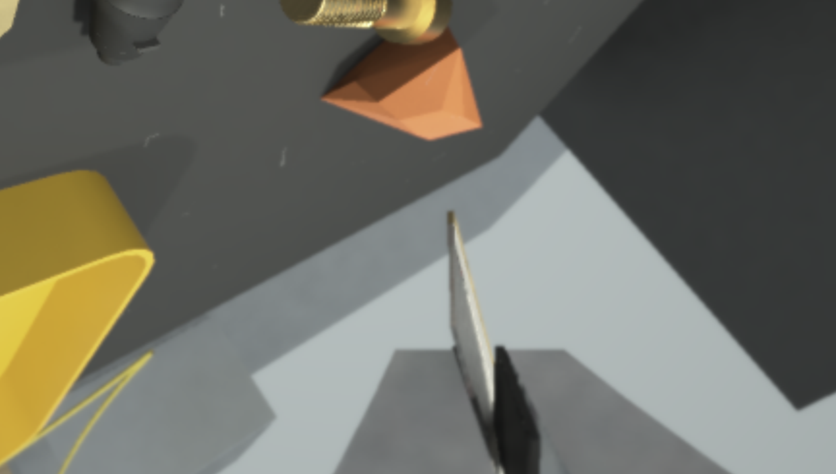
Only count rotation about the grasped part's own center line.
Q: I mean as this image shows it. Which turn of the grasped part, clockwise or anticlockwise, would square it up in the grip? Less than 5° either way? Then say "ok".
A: clockwise

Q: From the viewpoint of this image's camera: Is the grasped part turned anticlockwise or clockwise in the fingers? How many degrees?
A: anticlockwise, 16°
